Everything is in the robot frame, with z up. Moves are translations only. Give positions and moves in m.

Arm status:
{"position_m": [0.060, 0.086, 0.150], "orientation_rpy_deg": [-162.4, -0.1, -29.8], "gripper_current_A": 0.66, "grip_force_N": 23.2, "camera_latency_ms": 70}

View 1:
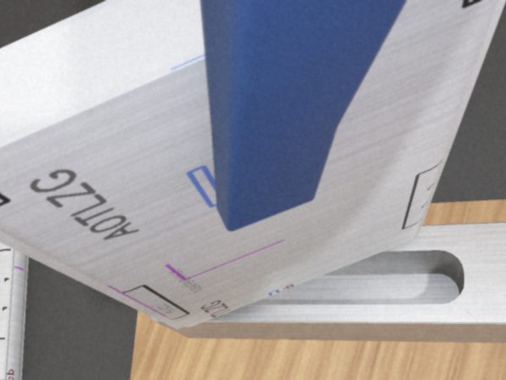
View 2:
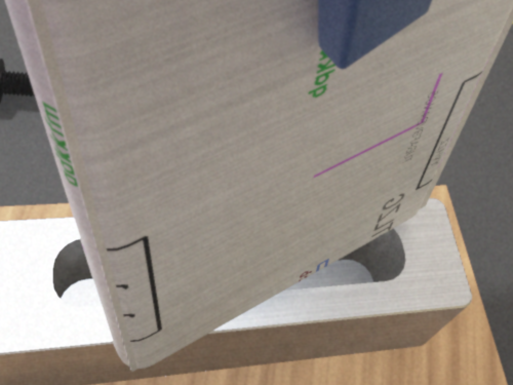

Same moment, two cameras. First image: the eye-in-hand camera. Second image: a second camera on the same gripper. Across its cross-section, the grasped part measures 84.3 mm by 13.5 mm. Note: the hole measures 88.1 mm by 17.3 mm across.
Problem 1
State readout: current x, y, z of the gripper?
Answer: [0.060, 0.086, 0.150]
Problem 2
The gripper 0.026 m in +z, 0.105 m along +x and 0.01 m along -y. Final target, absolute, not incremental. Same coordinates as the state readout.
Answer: [0.165, 0.076, 0.176]
